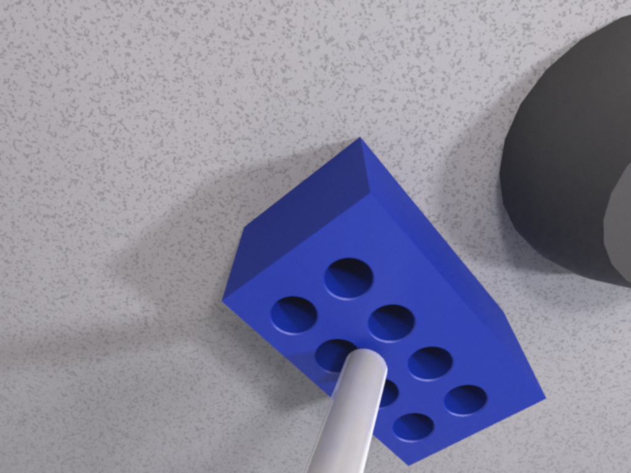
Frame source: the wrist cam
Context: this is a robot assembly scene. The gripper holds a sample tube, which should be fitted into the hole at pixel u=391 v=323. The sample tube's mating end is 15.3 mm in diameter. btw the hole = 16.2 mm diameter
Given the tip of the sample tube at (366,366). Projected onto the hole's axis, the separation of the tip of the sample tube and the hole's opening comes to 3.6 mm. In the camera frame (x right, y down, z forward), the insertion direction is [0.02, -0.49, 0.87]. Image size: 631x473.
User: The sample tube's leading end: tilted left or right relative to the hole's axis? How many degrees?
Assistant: 13° right
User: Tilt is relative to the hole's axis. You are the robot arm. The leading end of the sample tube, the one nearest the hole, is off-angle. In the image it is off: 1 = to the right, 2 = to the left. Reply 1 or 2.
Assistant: 1
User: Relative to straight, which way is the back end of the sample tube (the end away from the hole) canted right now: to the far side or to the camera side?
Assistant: Camera side
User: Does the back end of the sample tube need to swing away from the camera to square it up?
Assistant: Yes
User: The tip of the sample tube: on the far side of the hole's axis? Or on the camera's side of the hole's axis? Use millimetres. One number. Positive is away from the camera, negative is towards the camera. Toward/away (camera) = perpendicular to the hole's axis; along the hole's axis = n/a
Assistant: 14.9
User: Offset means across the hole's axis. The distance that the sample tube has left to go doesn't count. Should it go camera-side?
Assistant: Yes.
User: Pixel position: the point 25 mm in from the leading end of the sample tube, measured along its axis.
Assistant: (352,410)
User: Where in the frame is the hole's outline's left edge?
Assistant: (368,326)
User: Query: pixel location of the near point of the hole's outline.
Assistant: (389,305)
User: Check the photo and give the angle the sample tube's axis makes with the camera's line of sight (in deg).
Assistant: 35
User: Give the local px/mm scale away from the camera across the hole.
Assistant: 2.2
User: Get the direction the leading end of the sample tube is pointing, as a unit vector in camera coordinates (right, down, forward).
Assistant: [0.27, -0.33, 0.91]
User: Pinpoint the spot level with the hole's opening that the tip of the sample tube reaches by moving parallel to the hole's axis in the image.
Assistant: (365,359)
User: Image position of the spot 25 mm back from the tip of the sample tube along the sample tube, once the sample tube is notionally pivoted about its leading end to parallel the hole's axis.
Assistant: (371,422)
